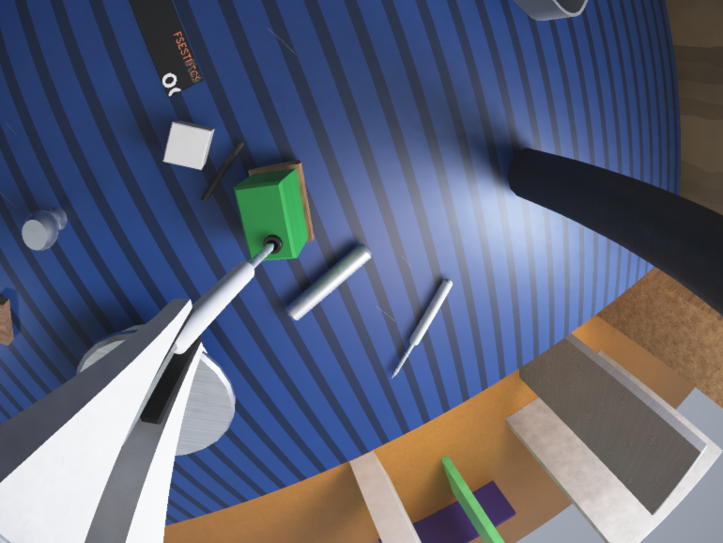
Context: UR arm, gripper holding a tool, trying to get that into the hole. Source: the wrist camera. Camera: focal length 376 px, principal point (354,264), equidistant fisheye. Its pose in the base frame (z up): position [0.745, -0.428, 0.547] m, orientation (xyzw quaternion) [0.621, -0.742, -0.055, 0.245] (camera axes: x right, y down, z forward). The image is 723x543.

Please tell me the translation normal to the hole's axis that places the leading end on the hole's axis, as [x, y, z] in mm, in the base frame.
[-3.7, 3.4, -1.5]
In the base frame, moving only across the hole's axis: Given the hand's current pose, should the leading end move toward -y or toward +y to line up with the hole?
+y
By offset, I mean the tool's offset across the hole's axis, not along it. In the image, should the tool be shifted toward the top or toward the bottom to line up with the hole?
Toward the bottom
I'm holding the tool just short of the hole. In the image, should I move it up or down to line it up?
down
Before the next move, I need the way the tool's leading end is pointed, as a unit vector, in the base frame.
[-0.12, -0.38, -0.92]
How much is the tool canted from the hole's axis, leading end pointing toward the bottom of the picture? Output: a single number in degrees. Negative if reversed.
7
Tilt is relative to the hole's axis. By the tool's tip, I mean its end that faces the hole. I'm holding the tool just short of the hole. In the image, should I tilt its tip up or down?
Up
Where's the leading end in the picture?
(273,244)
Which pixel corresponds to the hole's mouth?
(272,245)
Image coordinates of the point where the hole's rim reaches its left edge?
(266,245)
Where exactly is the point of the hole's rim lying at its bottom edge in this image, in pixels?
(272,251)
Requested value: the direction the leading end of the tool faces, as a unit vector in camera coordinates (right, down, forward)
[0.10, -0.33, 0.94]
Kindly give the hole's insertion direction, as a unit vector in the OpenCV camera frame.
[0.11, -0.45, 0.89]
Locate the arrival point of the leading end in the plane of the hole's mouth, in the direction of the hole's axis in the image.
(277,238)
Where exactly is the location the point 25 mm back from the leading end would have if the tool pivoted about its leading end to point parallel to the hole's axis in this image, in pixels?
(256,266)
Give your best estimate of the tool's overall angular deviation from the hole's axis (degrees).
7°
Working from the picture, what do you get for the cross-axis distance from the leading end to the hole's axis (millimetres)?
5.3 mm
